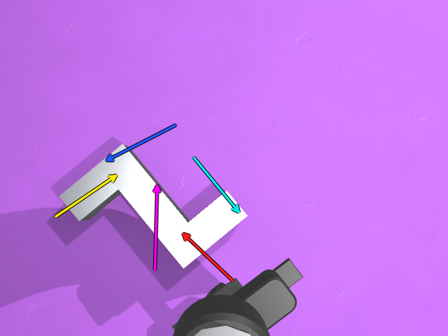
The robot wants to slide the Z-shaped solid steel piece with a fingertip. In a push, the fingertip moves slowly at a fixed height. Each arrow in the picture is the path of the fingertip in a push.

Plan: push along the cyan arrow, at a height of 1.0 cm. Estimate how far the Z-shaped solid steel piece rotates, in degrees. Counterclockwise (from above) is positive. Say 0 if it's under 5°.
-15
